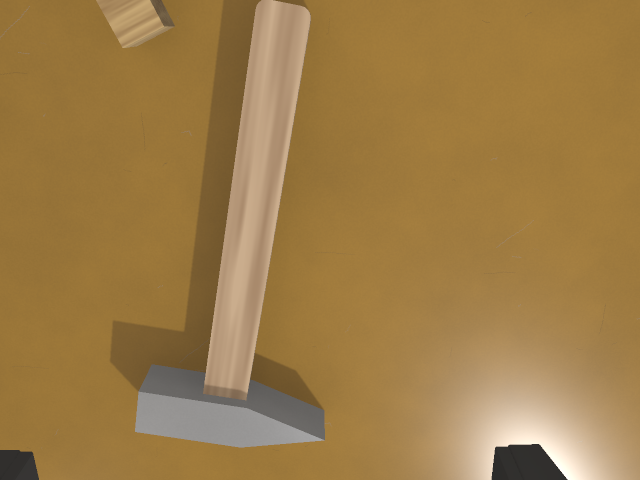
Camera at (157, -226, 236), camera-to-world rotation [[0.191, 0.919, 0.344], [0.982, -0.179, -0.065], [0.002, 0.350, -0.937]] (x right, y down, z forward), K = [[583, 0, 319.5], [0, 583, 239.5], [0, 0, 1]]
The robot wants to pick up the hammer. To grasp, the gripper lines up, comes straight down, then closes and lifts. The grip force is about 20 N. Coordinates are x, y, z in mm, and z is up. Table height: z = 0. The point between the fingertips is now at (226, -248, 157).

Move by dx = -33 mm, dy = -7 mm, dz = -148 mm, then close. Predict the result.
It swings in the fingers, since they grip too far from its center of mass.

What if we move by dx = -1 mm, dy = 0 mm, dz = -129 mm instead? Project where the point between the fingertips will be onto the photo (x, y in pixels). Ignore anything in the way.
(294, 224)

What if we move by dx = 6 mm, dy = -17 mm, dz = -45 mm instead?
(221, 374)

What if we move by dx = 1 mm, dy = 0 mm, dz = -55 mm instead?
(284, 324)

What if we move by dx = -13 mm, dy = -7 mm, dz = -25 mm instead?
(230, 344)

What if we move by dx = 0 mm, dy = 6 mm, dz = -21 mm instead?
(301, 396)

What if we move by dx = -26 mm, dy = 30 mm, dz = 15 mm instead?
(437, 368)
